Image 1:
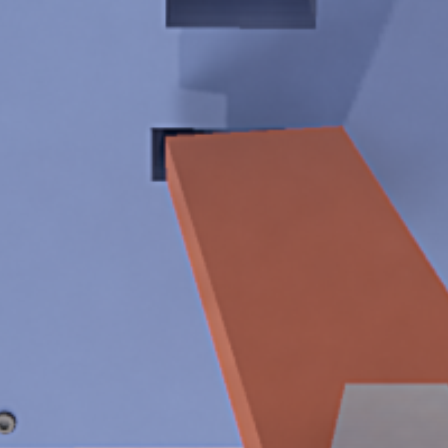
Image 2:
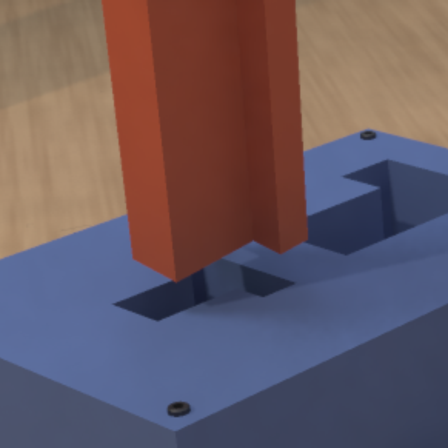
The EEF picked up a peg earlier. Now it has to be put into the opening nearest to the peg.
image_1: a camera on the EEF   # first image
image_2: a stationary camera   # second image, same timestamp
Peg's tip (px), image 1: [255, 212]
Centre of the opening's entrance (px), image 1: [240, 213]
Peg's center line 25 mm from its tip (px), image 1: [283, 281]
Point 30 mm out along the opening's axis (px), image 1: [240, 275]
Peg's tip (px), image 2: [208, 242]
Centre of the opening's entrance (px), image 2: [192, 289]
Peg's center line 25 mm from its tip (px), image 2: [198, 135]
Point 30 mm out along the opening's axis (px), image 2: [176, 152]
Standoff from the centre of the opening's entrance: 10.0 mm
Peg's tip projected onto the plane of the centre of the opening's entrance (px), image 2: [213, 286]
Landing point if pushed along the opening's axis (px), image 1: [254, 194]
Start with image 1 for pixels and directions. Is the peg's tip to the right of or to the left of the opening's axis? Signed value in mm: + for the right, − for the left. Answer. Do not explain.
2.4
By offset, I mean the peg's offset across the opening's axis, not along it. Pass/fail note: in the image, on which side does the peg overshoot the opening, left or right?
Right
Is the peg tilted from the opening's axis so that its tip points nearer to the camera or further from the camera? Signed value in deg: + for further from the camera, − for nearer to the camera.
-6
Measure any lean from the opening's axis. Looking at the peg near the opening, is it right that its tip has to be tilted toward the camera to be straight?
No
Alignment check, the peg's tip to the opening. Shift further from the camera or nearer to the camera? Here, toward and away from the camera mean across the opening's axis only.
Further
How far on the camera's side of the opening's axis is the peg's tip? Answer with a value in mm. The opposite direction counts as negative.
3.5
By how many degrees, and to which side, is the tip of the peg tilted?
9° to the left
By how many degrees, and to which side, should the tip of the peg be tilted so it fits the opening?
9° to the right
